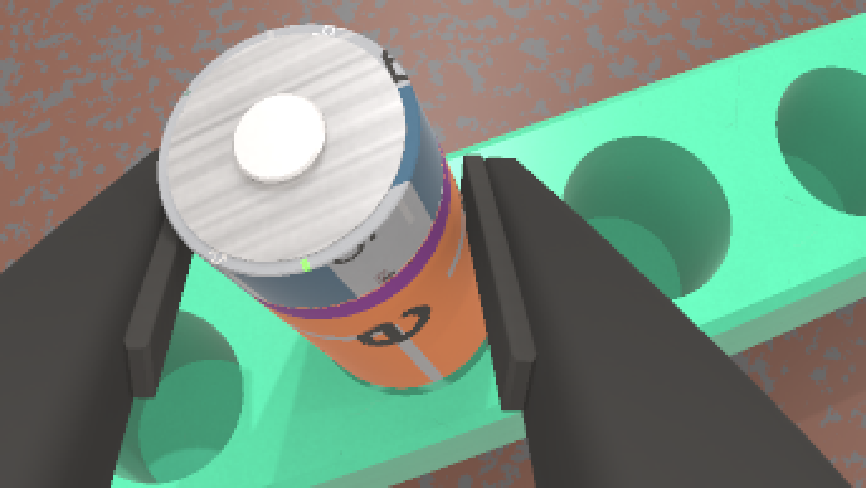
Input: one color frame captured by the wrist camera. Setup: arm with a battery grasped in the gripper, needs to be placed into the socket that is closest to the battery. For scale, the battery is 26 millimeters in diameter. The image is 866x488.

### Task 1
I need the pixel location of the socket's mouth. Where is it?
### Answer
[406, 305]

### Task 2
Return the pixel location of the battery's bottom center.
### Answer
[405, 297]

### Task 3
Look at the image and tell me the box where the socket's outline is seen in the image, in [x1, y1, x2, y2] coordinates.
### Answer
[315, 219, 498, 395]

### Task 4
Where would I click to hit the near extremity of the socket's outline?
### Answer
[417, 394]

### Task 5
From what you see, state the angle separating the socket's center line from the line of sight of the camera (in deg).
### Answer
16.7

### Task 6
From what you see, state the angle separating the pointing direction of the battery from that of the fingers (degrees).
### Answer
52.8

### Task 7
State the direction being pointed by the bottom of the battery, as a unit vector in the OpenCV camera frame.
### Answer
[0.38, 0.28, 0.88]

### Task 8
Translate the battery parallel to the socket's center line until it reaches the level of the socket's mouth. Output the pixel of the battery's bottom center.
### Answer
[406, 305]

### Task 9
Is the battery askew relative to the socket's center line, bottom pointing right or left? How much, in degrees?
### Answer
10.7 deg right

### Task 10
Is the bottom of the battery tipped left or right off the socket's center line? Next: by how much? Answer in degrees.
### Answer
10.7 deg right

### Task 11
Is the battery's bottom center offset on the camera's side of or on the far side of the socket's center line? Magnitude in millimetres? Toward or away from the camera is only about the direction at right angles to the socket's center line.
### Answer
0.0 mm

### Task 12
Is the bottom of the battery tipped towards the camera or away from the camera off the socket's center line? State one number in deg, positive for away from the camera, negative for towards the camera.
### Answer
-1.4
